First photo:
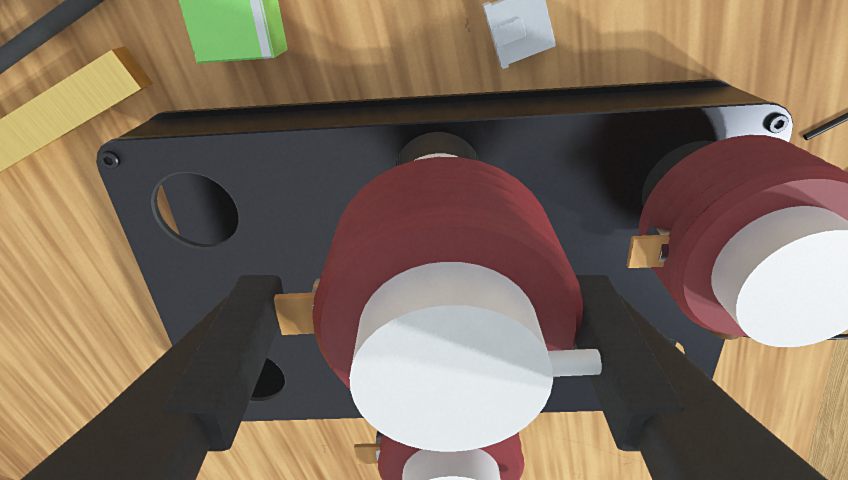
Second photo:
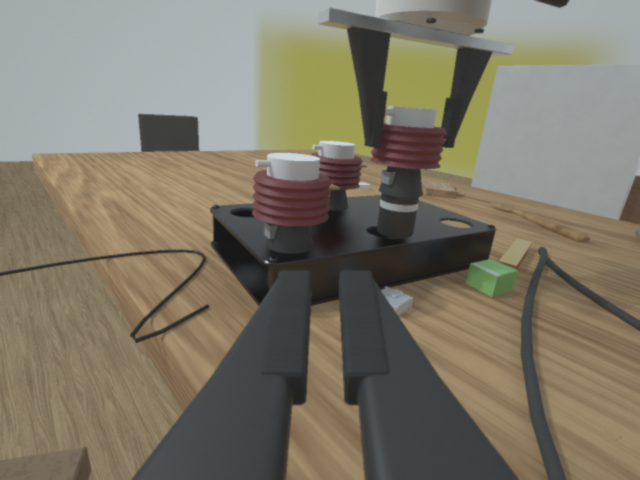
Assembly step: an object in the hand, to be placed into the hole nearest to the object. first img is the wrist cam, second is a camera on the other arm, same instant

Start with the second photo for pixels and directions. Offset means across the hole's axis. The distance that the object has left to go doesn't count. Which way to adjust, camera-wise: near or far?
Far.
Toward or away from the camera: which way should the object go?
Away from the camera
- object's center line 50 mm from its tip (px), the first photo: (443, 272)
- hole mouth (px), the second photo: (384, 231)
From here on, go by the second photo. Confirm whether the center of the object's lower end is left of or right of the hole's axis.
right
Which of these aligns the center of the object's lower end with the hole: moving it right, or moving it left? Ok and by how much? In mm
left, 7 mm
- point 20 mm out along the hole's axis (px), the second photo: (388, 203)
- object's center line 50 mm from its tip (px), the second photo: (405, 156)
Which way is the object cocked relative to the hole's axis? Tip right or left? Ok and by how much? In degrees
right, 0.7°
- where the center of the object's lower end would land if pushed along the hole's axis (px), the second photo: (394, 236)
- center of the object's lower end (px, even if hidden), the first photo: (437, 172)
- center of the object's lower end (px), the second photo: (394, 232)
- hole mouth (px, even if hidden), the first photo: (438, 200)
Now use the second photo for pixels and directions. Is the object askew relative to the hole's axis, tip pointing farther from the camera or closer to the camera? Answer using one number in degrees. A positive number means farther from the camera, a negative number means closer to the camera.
+0.5
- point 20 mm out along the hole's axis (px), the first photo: (439, 233)
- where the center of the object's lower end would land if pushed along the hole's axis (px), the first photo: (437, 168)
